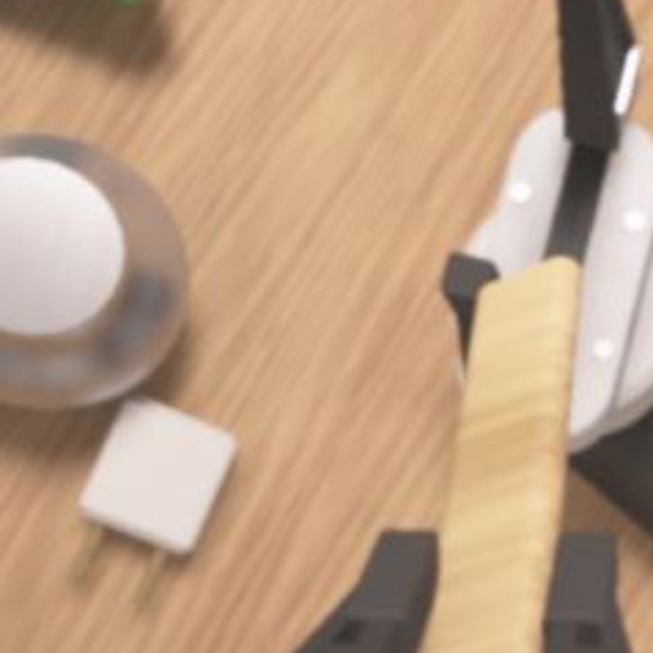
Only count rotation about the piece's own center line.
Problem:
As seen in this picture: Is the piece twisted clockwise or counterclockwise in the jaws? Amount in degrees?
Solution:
counterclockwise, 26°
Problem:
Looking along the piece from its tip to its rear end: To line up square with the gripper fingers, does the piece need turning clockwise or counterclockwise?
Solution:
counterclockwise
